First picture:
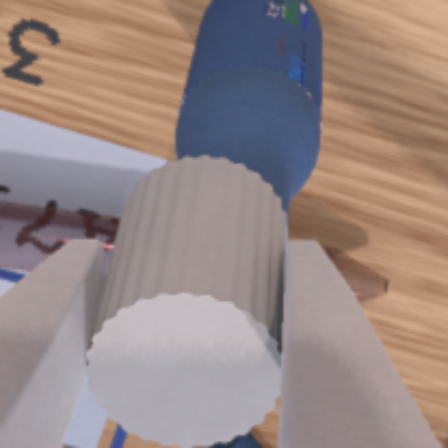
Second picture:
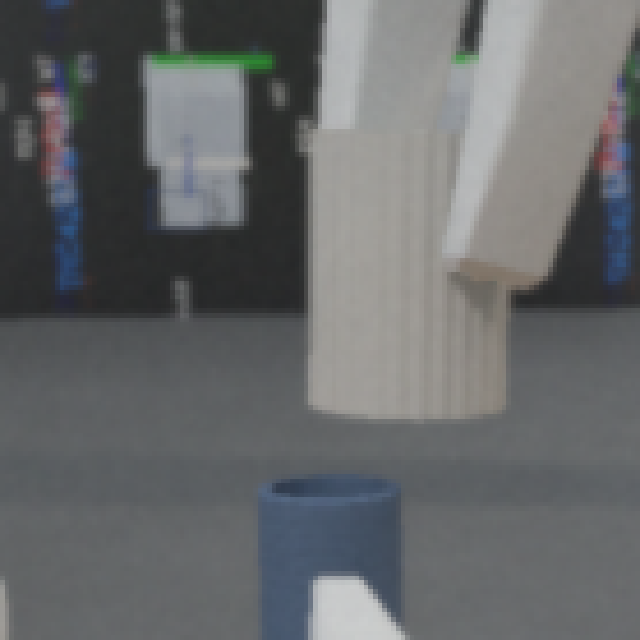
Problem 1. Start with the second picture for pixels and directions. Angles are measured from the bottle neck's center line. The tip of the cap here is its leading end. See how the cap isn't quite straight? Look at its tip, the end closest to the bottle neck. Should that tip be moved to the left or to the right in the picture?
Right
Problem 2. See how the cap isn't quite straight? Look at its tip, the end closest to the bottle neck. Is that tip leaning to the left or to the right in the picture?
Left
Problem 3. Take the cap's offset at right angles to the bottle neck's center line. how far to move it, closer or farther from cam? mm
closer, 7.4 mm
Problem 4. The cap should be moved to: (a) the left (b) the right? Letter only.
a
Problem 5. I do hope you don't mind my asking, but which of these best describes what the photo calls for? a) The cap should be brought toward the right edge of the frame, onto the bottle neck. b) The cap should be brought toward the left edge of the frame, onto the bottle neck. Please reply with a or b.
b
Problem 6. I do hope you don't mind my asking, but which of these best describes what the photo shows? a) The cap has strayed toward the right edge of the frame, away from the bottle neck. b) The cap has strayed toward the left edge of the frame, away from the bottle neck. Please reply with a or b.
a
